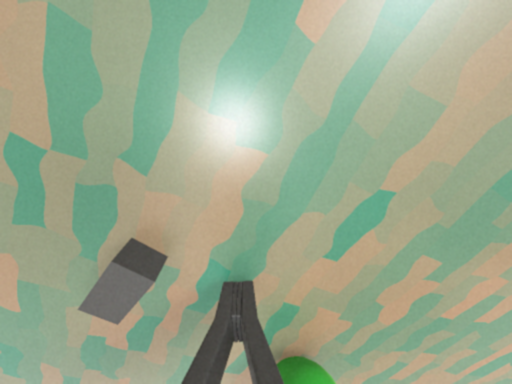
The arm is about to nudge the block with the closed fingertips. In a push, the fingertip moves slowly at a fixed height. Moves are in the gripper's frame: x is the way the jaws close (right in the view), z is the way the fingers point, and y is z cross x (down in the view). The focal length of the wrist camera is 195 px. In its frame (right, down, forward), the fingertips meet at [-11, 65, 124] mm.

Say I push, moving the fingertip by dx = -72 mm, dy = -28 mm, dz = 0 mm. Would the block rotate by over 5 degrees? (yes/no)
yes
